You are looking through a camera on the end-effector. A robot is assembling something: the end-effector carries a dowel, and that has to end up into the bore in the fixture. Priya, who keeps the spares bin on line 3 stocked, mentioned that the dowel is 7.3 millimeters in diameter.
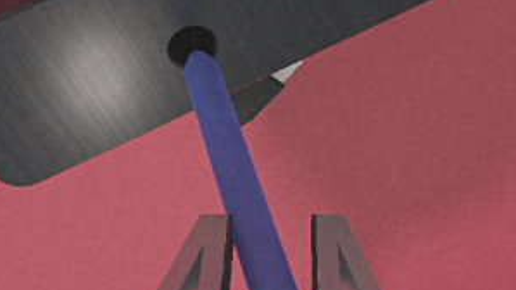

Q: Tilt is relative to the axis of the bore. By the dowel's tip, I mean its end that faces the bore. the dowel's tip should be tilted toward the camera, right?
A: no
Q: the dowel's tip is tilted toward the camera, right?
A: yes
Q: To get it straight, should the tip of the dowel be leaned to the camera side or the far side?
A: Lean it 5° to the far side.
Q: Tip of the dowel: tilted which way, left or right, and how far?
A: 2° to the left
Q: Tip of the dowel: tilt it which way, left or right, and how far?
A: 2° to the right
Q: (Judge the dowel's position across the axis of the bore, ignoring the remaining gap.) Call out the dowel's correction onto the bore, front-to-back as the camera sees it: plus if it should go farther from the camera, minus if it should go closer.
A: -1.0 mm
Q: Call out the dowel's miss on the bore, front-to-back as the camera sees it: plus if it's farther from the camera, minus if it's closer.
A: +1.0 mm
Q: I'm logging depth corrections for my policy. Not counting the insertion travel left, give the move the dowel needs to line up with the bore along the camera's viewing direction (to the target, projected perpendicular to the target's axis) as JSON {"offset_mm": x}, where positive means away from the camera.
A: {"offset_mm": -1.0}
